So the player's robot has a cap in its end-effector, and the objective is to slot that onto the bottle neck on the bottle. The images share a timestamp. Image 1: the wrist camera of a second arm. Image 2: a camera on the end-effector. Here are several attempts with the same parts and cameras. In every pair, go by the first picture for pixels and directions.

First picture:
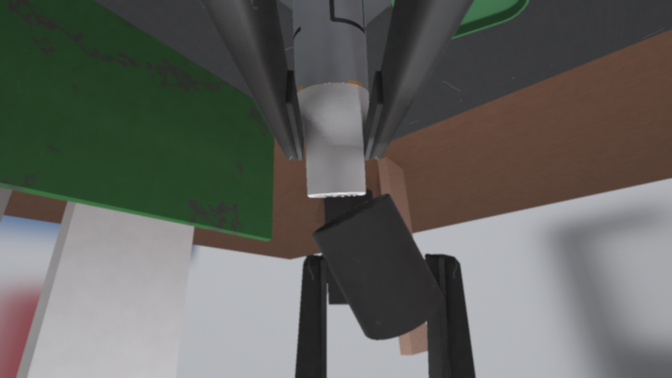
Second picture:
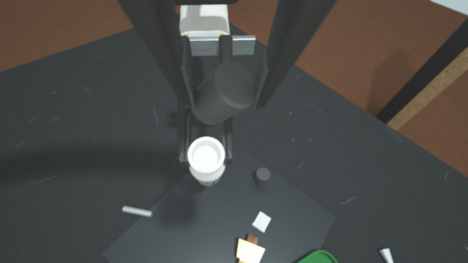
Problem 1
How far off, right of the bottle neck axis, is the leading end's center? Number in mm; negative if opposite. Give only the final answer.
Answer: 4
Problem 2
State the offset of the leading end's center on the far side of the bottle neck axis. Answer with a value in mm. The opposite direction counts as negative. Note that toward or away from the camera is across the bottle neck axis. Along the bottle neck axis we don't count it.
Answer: -29
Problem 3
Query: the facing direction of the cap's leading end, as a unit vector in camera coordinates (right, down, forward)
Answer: [-0.47, -0.88, 0.01]

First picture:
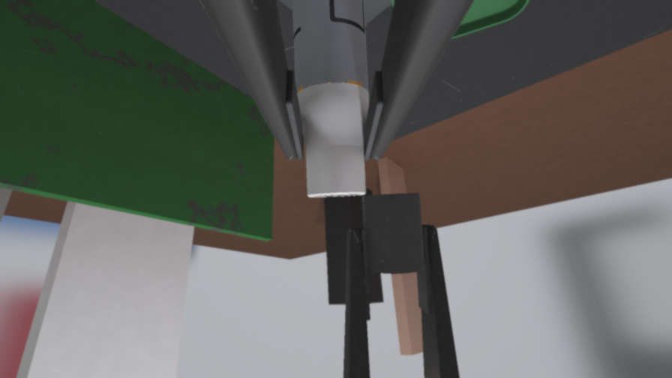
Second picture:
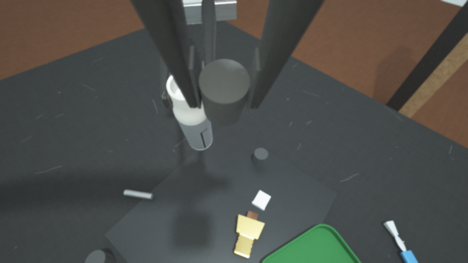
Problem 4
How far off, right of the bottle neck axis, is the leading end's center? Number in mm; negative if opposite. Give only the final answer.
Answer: 22
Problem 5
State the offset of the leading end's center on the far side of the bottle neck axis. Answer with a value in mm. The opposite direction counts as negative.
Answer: 21
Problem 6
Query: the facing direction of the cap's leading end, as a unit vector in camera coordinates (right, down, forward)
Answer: [-0.04, -1.00, 0.06]

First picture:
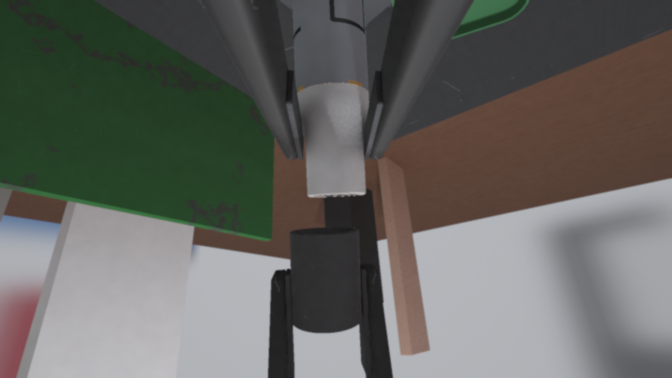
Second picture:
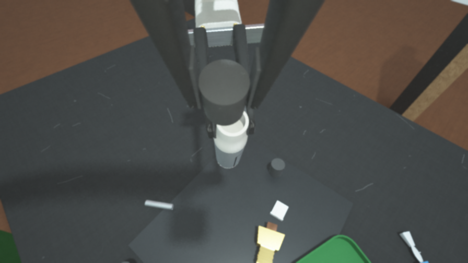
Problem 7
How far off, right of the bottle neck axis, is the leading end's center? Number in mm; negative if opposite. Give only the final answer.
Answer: -5
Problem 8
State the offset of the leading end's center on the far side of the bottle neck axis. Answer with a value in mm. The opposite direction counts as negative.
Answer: -4
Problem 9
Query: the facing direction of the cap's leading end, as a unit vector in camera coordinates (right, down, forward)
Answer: [-0.03, -1.00, 0.03]

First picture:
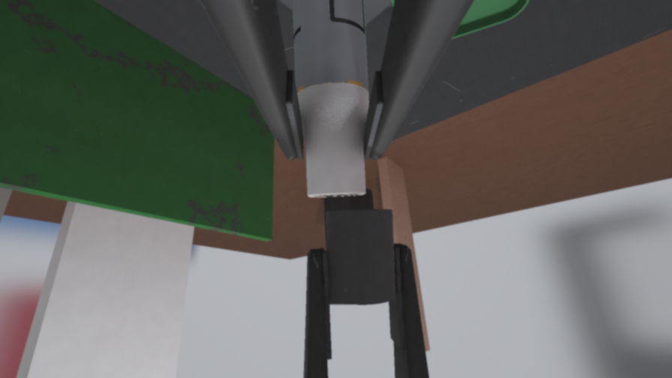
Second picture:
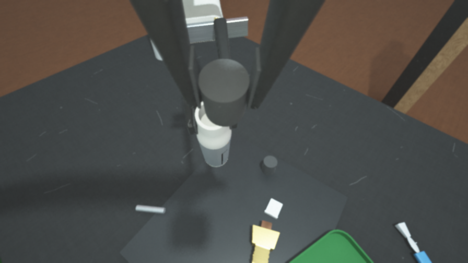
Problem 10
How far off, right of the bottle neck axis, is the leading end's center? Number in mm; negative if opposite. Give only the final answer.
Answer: 8
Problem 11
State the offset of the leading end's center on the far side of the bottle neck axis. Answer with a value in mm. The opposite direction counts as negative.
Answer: 1
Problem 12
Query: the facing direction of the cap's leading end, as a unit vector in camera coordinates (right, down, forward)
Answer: [-0.02, -1.00, 0.08]

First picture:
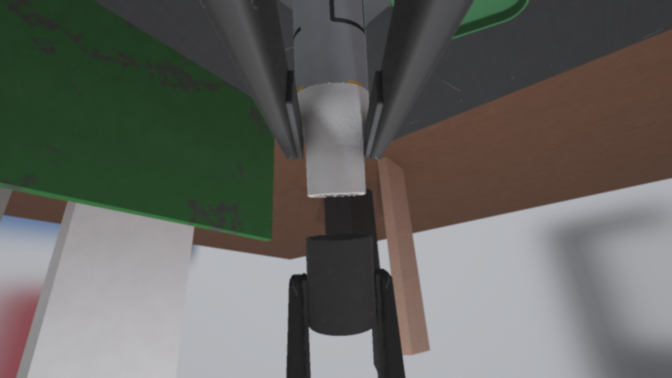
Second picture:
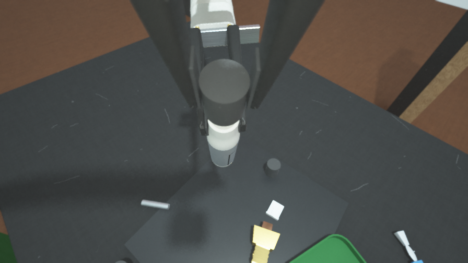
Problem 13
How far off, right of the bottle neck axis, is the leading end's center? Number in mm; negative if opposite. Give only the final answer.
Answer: 0
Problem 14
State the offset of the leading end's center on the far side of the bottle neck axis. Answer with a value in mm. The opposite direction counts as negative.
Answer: 0
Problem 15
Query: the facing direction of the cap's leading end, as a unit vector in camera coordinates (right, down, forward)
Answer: [-0.04, -1.00, 0.06]

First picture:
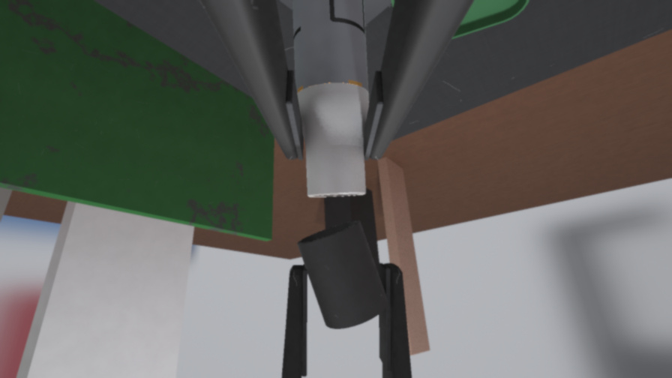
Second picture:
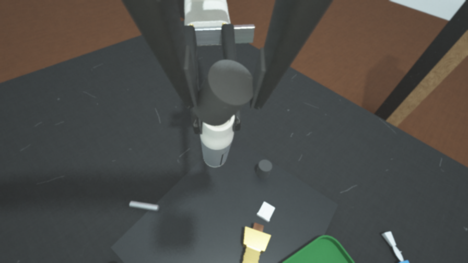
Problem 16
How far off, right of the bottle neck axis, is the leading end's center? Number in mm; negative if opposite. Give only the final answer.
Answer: -4
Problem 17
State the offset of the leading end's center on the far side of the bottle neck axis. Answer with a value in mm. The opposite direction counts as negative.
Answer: 0
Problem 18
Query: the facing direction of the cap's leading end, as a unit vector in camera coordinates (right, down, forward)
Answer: [-0.33, -0.94, 0.01]
